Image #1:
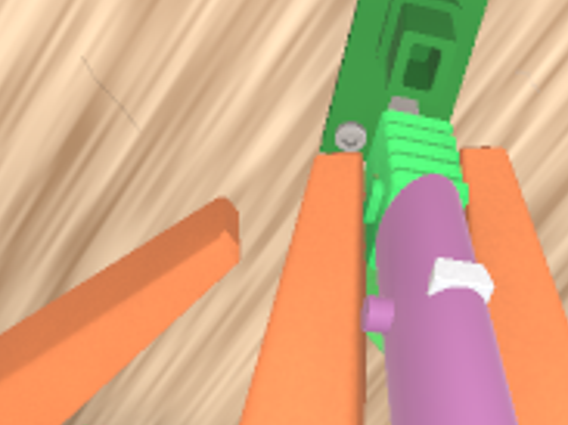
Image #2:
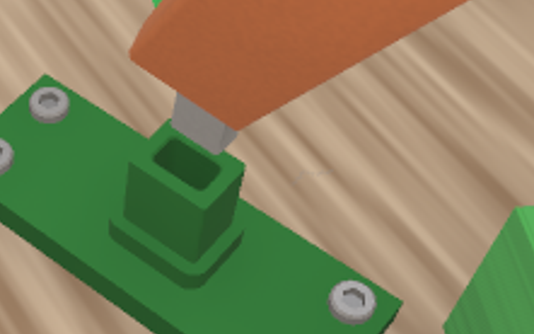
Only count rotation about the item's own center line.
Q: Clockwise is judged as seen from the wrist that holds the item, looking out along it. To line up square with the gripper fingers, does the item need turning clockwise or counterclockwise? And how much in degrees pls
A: Counterclockwise, 18 degrees

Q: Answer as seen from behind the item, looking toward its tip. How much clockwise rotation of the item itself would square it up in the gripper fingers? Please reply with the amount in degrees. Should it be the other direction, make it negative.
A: -18

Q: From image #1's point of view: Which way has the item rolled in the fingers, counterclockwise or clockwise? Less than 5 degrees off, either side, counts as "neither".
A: Clockwise

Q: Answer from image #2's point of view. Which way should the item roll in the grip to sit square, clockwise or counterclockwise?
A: Counterclockwise
